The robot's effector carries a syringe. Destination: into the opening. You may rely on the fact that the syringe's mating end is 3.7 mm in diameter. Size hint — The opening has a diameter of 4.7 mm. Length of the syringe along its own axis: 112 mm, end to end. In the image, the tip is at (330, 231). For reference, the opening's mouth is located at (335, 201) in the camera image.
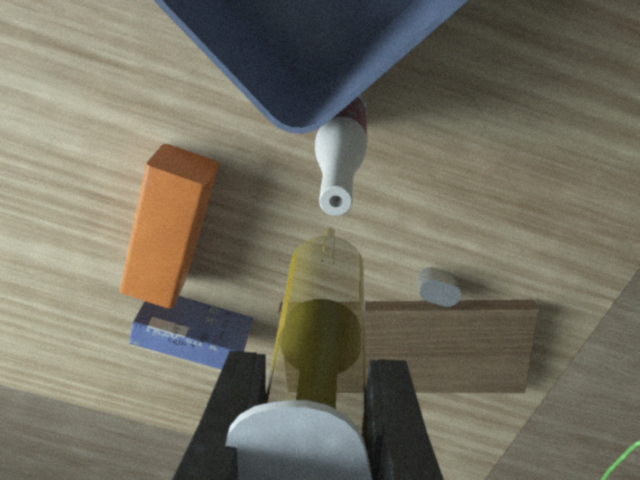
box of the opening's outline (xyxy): [328, 195, 342, 207]
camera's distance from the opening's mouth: 19.6 cm
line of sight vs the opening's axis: 26 degrees
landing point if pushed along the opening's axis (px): (332, 211)
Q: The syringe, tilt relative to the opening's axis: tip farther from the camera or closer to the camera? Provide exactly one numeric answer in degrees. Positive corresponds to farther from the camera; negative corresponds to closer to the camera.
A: 0
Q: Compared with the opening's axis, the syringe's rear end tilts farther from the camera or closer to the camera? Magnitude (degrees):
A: 0 degrees
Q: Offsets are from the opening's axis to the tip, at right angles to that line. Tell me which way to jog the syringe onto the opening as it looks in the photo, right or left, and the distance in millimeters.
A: Right, 0.8 millimeters
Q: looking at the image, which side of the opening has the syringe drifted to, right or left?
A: left
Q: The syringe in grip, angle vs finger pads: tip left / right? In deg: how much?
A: right, 1 degree
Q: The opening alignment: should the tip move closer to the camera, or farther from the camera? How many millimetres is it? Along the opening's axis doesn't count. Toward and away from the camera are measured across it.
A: closer, 3.8 mm
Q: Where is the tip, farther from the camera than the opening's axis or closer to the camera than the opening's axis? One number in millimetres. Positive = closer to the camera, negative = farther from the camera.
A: -3.8
